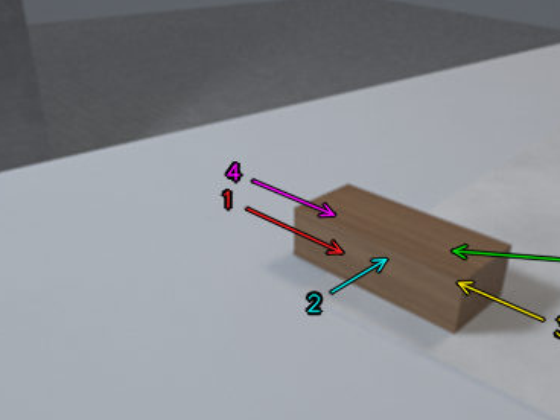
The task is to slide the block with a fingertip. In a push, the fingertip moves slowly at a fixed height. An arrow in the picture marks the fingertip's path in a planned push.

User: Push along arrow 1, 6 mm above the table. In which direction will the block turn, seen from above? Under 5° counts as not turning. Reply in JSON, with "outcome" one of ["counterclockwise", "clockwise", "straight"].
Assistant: {"outcome": "counterclockwise"}
